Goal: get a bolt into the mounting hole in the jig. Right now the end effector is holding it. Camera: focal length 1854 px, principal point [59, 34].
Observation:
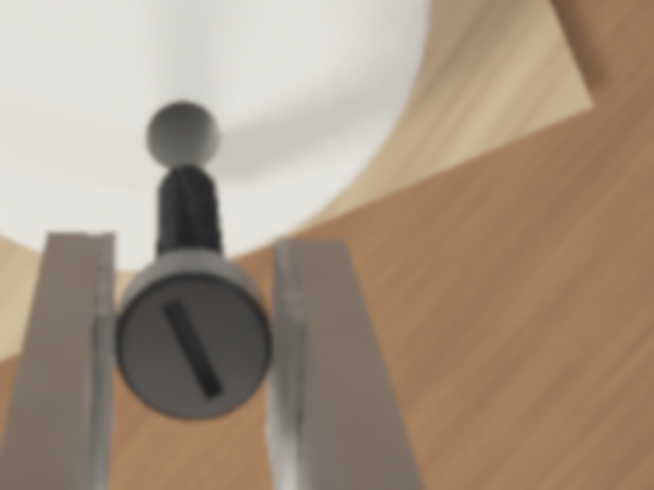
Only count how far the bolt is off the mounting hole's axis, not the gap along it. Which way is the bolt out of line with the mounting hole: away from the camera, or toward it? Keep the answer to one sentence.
It is out of line away from the camera.
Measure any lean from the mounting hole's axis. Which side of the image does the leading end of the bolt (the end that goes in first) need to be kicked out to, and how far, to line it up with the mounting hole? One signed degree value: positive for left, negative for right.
1.7°
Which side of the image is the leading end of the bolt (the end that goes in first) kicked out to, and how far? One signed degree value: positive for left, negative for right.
-1.7°
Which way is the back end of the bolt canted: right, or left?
It's canted left.
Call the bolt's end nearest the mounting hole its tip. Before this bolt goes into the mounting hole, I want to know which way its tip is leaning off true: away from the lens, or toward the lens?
Away from the lens
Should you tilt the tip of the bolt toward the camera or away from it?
toward
